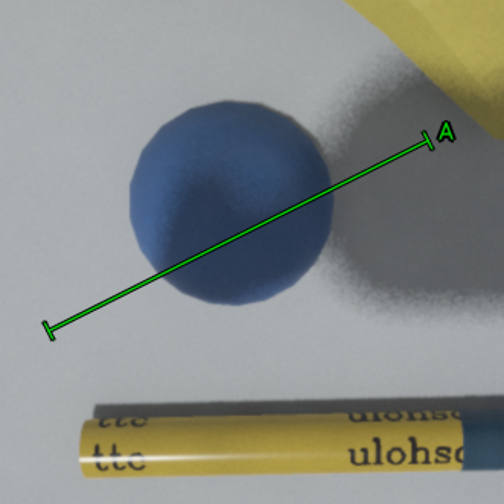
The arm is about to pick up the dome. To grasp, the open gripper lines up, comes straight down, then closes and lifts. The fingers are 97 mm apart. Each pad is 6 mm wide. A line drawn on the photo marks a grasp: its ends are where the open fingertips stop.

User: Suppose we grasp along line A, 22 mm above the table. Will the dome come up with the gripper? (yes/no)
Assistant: no
